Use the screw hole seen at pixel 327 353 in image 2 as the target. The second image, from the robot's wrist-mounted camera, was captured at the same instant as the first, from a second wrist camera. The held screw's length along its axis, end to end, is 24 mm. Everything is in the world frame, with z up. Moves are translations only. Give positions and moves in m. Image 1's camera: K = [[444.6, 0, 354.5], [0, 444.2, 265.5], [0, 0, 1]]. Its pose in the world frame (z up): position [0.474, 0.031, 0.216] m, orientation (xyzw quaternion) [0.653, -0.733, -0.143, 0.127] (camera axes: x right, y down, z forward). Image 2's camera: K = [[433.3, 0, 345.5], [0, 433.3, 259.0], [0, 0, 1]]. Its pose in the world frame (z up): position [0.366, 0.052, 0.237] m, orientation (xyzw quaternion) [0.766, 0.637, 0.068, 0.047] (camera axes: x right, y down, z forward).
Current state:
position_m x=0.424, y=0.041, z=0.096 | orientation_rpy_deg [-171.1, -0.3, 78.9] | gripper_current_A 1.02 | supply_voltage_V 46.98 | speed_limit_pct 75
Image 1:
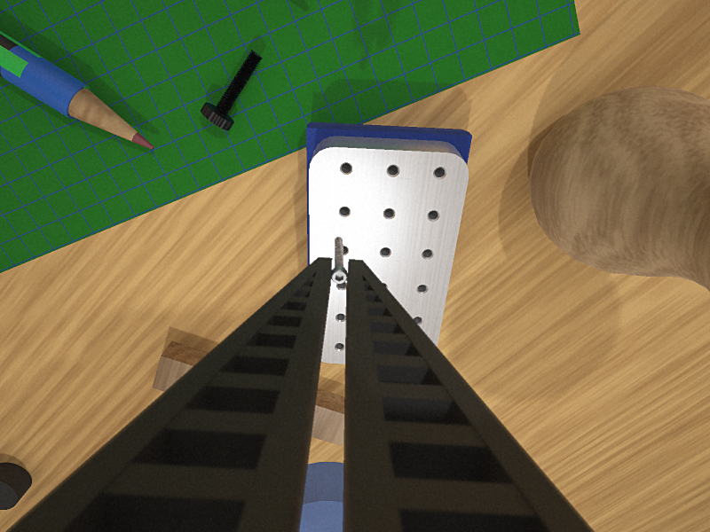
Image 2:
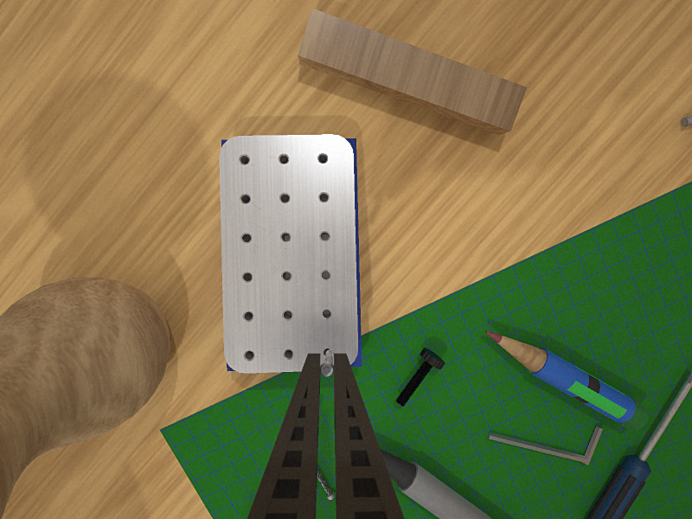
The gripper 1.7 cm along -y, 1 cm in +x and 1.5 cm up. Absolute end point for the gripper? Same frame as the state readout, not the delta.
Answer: x=0.434, y=0.024, z=0.111

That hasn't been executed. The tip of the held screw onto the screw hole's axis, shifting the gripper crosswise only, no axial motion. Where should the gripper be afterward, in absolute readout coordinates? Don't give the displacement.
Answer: x=0.433, y=0.038, z=0.098
